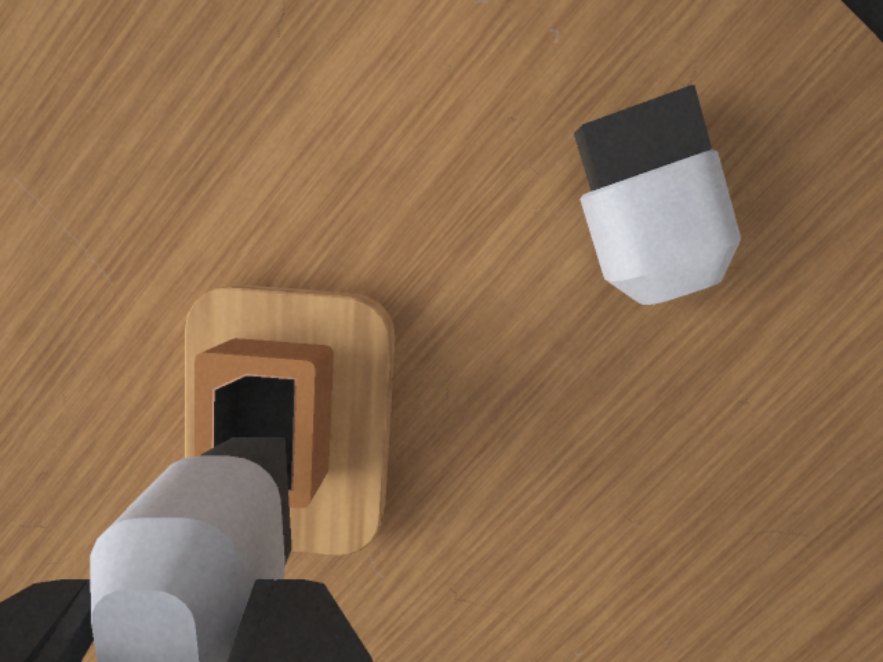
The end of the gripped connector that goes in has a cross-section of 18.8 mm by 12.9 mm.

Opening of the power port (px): (253, 432)
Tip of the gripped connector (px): (247, 493)
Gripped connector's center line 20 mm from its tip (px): (196, 573)
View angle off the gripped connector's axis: 33 deg
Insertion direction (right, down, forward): [0.04, -0.17, 0.99]
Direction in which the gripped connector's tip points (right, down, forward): [0.00, -0.23, 0.97]
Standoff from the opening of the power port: 11 mm
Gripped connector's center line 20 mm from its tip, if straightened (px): (187, 563)
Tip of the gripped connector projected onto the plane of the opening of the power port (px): (269, 466)
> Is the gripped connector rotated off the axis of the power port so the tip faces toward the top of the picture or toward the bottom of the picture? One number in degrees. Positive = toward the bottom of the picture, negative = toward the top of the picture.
-4
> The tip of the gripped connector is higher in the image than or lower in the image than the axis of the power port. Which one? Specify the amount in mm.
Lower, 6 mm
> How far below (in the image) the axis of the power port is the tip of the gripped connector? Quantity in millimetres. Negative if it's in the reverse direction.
6
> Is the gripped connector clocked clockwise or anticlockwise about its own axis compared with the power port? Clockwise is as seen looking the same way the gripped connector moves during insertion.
Anticlockwise
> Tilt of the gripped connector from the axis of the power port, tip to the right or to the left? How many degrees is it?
Left, 2 deg
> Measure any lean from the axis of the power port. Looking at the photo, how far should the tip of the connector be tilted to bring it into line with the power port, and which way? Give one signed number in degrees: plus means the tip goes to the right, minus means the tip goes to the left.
2°
